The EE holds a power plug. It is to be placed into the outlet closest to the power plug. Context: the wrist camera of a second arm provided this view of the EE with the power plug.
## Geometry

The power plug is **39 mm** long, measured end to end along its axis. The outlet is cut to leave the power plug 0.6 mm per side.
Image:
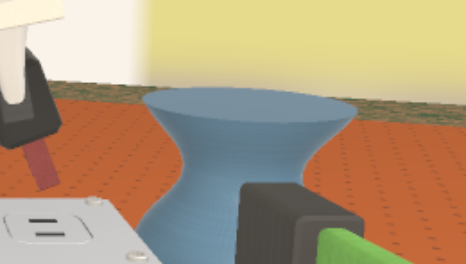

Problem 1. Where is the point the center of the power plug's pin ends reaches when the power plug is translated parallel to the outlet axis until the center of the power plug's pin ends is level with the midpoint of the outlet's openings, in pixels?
[45, 227]
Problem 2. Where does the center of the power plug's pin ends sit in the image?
[46, 180]
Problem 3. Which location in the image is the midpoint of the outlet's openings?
[46, 227]
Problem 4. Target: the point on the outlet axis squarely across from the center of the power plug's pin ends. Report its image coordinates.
[47, 180]
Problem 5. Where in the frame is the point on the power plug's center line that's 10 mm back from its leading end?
[34, 149]
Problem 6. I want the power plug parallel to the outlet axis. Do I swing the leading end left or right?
Left
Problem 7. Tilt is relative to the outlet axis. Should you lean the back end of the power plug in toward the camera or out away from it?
away
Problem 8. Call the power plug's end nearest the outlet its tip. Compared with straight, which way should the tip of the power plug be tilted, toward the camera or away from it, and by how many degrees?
Toward the camera, 6°
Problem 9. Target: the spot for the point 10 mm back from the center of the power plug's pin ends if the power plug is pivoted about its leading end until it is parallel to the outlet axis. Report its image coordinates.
[47, 146]
